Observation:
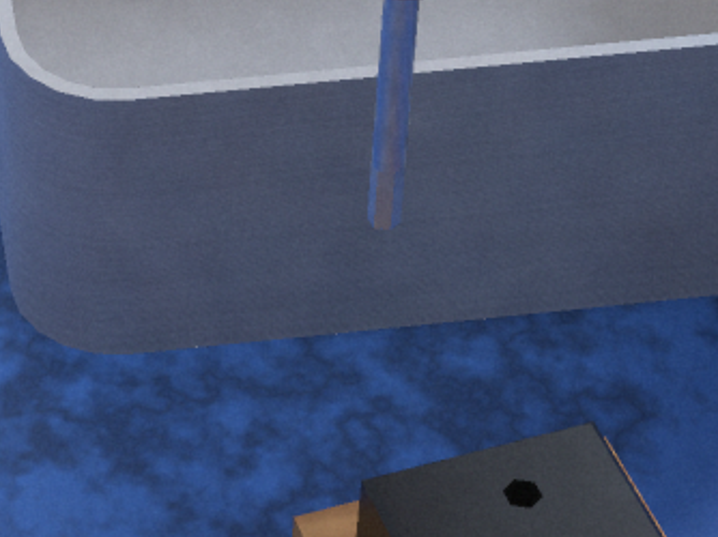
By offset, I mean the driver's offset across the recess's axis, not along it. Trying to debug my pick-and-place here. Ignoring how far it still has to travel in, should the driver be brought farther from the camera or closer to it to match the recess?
Closer
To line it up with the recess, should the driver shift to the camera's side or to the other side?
the camera's side
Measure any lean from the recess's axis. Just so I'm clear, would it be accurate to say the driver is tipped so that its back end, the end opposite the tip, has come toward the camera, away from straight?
No
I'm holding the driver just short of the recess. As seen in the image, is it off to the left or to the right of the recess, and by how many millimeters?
To the left, 21.0 mm
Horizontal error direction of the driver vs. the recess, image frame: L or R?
L
